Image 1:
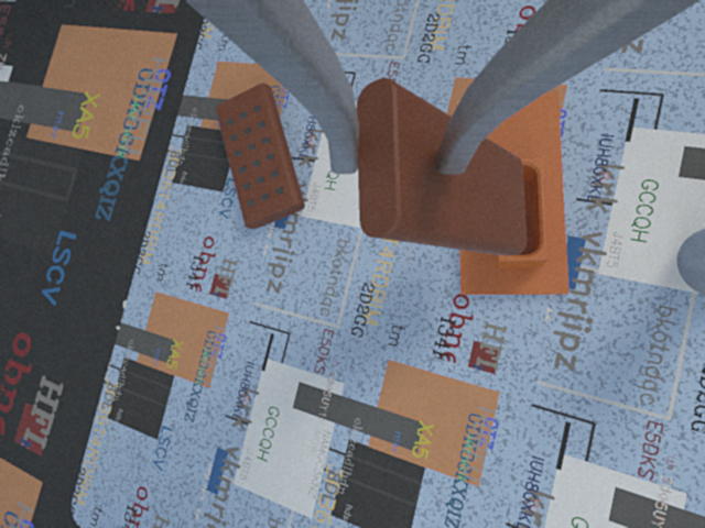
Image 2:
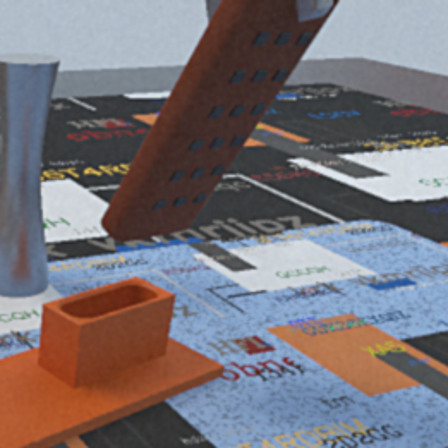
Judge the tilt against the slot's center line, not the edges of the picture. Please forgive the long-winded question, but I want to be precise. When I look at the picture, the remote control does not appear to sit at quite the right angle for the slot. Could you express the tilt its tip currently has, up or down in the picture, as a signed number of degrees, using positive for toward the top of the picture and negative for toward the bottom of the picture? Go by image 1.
+4°

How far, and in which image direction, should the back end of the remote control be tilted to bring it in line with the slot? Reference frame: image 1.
24° to the right

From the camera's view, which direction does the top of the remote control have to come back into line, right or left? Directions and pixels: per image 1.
Right

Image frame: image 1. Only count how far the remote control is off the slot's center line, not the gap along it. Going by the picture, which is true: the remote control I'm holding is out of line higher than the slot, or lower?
lower

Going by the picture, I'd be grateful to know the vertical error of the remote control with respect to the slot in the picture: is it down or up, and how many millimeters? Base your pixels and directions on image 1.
Down, 6.0 mm

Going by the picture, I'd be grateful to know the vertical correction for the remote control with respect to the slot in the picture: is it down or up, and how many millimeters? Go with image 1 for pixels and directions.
Up, 6.0 mm

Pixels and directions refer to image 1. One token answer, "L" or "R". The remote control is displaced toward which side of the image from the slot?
L

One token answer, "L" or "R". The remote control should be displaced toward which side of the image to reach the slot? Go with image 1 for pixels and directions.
R

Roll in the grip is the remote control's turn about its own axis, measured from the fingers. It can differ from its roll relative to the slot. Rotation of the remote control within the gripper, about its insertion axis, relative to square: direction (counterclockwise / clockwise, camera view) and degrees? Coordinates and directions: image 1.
counterclockwise, 2°

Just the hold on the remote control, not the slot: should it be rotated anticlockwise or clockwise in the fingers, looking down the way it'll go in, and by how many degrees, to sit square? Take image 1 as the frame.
Clockwise, 2°

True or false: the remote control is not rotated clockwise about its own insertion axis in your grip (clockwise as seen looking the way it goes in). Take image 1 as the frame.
True
